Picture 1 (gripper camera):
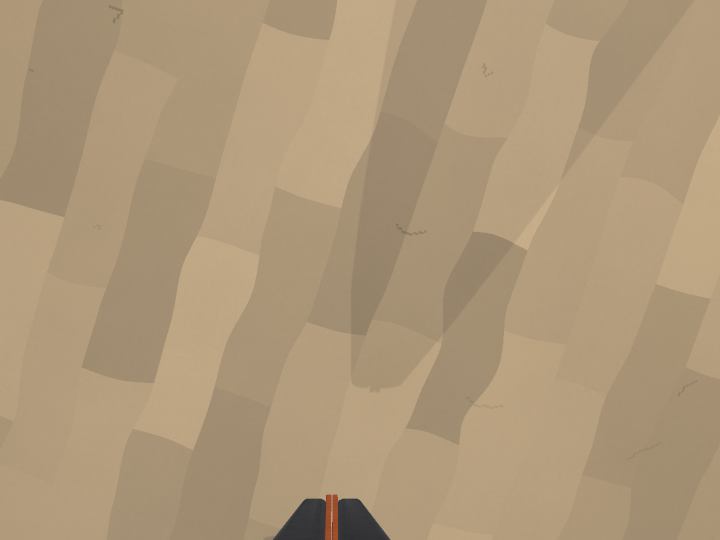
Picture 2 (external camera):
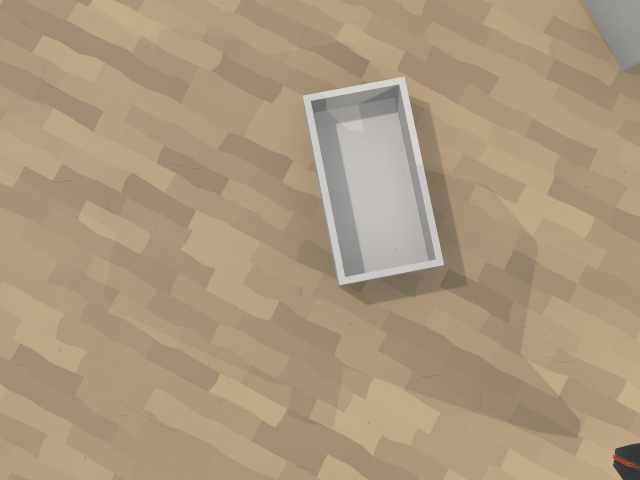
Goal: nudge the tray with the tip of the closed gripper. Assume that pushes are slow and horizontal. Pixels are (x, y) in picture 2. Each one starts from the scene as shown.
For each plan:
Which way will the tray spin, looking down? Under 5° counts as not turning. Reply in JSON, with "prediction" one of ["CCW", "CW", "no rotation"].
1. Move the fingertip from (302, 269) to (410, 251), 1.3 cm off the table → {"prediction": "CCW"}
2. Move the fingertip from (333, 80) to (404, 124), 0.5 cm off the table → {"prediction": "CW"}
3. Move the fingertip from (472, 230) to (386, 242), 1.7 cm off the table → {"prediction": "CW"}
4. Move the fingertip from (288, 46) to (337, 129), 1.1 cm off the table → {"prediction": "no rotation"}
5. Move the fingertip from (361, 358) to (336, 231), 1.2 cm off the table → {"prediction": "CW"}
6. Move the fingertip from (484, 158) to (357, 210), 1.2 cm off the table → {"prediction": "CW"}
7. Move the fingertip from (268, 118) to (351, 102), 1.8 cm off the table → {"prediction": "CW"}
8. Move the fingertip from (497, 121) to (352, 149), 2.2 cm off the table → {"prediction": "CCW"}
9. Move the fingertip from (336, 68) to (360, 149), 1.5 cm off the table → {"prediction": "no rotation"}
